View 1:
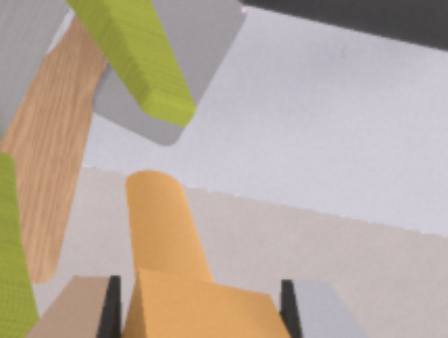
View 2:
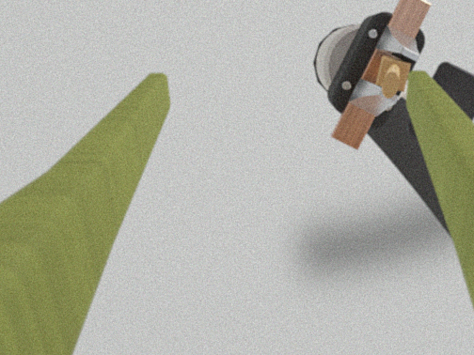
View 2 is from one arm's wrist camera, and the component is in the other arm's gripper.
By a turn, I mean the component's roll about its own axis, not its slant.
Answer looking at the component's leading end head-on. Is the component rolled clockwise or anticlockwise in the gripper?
Anticlockwise
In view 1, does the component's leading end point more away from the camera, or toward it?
Away
